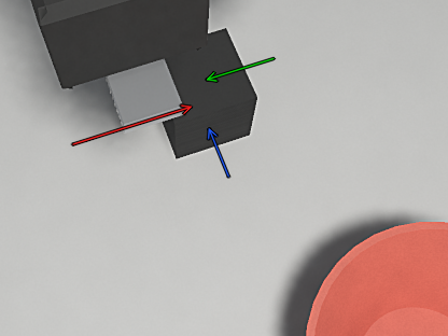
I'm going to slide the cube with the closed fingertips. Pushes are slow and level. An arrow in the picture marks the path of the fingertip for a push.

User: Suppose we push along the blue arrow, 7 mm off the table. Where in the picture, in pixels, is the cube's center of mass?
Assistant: [200, 95]

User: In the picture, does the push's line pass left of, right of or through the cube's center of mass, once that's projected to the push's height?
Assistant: Through it

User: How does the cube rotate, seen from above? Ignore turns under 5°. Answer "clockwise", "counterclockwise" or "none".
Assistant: none
